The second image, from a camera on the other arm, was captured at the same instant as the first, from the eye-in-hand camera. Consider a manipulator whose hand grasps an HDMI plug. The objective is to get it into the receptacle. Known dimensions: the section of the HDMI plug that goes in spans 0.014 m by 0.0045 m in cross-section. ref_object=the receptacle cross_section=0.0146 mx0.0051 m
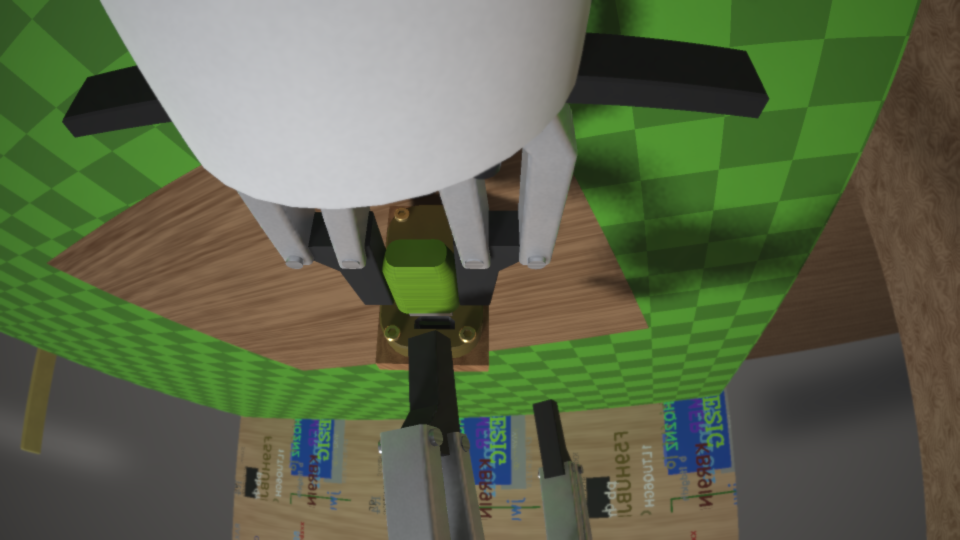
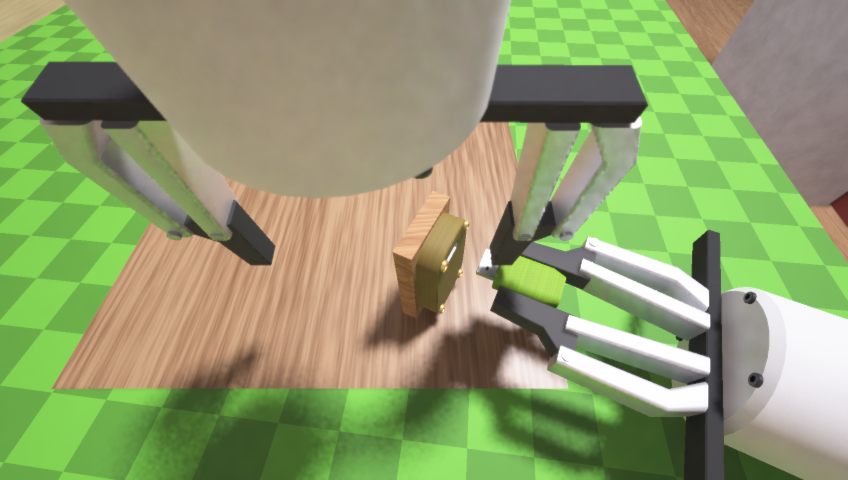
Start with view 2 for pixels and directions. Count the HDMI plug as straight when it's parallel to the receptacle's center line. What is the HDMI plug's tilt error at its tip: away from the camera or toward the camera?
The tip is off by 3° toward the camera.
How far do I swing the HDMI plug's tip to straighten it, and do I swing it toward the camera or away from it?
3°, away from the camera
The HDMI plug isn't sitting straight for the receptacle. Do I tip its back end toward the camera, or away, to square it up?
Toward
